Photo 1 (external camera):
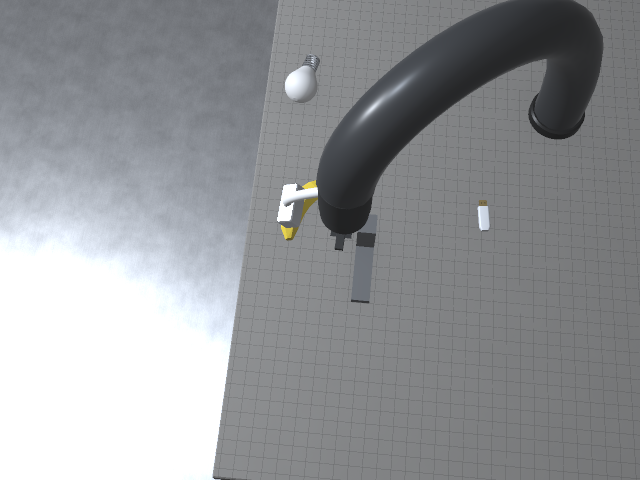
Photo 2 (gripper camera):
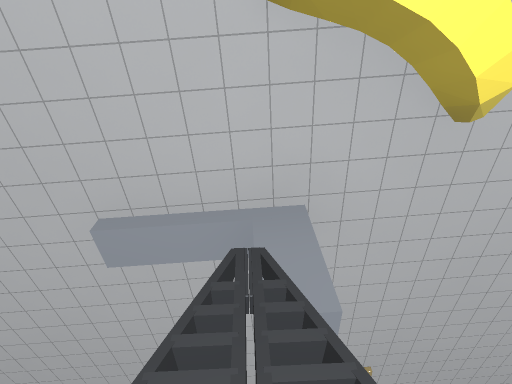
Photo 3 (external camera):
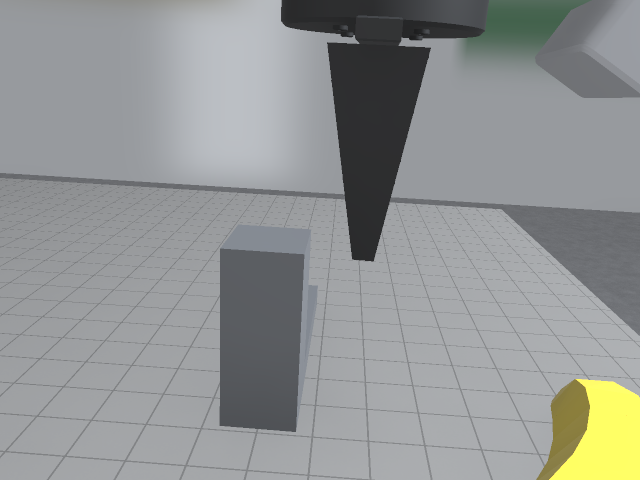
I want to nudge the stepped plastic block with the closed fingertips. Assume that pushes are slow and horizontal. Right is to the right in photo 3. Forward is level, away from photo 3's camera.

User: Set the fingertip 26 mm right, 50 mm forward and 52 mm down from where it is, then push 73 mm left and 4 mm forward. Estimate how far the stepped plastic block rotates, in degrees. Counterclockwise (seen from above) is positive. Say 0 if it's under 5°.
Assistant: 30
